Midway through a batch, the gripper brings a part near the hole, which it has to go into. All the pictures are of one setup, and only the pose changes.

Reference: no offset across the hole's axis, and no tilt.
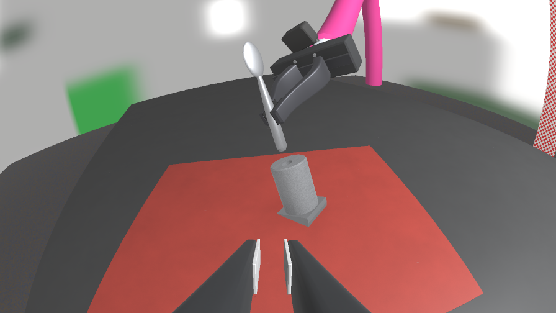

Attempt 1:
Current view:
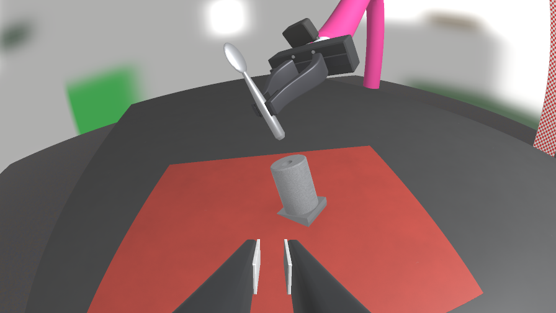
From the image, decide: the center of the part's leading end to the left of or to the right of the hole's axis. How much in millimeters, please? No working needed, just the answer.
3.0 mm right

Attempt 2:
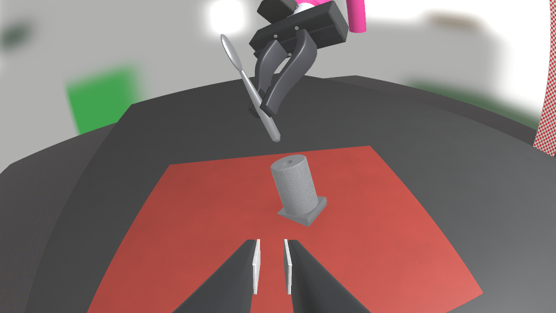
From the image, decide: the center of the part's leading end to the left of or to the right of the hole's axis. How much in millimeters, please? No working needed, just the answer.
2.0 mm left

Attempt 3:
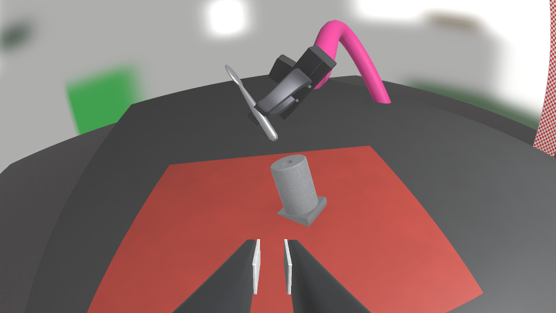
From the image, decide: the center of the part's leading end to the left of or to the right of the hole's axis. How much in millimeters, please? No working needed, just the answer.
4.4 mm left

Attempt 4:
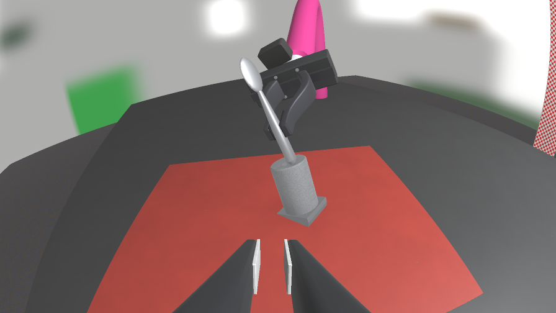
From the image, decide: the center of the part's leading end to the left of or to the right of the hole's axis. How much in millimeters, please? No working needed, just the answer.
6.7 mm right

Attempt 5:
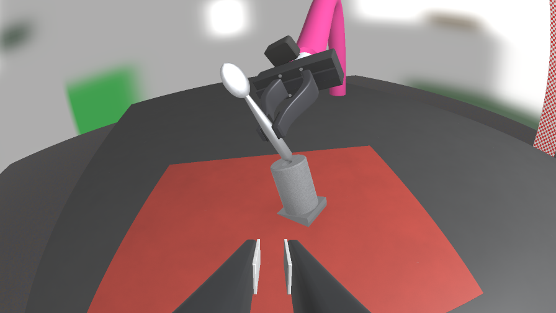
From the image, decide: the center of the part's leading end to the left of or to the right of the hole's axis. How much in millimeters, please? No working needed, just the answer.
3.8 mm right

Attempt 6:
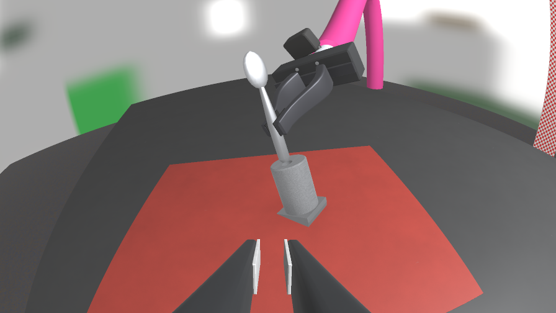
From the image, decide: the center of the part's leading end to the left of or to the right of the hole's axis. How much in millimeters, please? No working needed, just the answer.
1.1 mm left

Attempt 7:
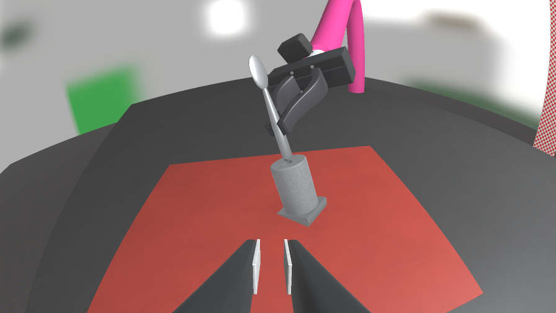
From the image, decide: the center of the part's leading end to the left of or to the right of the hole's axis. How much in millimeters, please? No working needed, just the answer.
2.9 mm right
